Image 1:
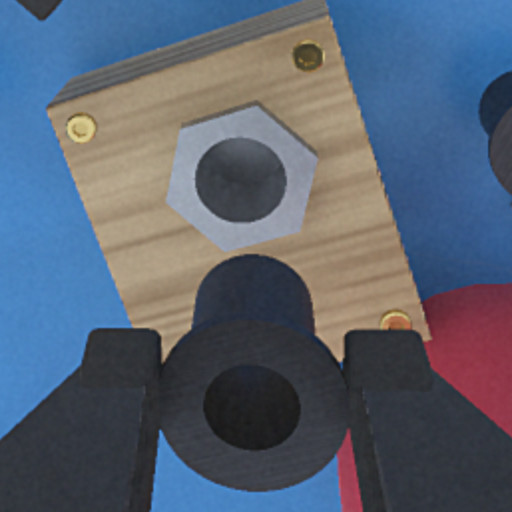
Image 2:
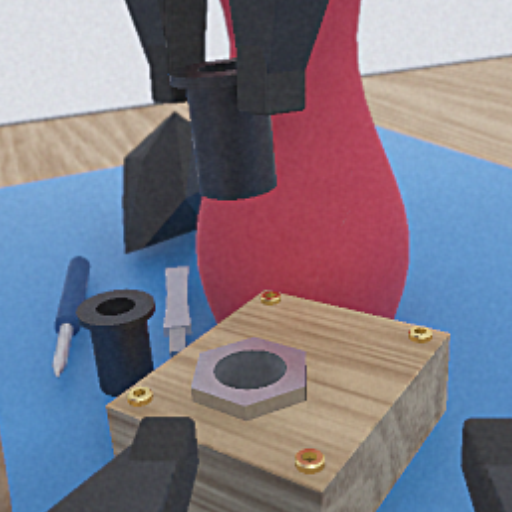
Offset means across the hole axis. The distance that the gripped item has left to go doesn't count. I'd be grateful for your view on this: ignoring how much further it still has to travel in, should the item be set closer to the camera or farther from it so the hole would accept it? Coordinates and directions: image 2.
closer

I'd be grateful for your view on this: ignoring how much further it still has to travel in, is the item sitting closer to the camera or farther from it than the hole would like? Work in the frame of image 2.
farther

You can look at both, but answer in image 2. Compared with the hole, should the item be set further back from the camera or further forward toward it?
Further forward

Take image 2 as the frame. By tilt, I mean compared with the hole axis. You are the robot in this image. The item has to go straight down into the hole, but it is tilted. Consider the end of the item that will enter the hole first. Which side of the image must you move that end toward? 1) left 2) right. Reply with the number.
1

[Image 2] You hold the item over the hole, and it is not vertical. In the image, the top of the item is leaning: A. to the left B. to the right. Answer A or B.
A

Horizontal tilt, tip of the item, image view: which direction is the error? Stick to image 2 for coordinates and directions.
Right
